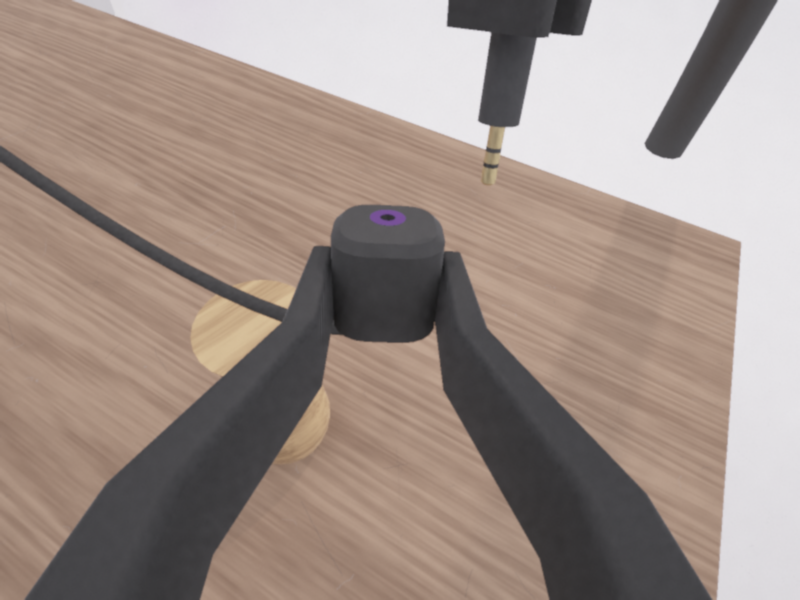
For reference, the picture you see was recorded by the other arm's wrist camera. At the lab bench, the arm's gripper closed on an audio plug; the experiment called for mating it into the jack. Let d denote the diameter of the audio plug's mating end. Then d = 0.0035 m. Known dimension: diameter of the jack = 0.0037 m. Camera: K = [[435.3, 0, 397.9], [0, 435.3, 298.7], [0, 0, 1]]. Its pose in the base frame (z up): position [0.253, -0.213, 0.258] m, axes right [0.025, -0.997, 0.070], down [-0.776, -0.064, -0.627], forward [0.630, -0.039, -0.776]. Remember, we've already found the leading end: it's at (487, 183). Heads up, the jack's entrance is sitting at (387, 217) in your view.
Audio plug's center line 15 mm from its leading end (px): (499, 117)
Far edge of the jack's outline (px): (388, 214)
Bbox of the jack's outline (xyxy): [380, 214, 395, 220]
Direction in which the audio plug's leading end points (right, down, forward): [-0.05, 0.81, 0.58]
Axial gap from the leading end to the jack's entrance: 8 mm
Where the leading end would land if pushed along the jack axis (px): (481, 215)
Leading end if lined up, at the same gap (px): (389, 184)
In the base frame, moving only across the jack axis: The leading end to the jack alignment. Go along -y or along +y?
+y
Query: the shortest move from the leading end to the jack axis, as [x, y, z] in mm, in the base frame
[-4.0, 23.4, 0.6]
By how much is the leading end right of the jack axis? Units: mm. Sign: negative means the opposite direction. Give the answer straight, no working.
23
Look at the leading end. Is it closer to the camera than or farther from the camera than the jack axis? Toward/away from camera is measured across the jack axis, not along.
Farther
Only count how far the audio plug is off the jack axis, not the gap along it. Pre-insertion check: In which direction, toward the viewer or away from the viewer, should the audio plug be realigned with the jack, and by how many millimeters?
Toward the viewer, 7 mm
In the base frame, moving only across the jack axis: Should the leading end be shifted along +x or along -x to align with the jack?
-x
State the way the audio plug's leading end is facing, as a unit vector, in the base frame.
[-0.26, -0.02, -0.96]
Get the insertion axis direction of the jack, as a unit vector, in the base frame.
[-0.26, -0.02, -0.96]
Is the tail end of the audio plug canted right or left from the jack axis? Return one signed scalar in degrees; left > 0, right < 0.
0
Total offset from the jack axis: 24 mm
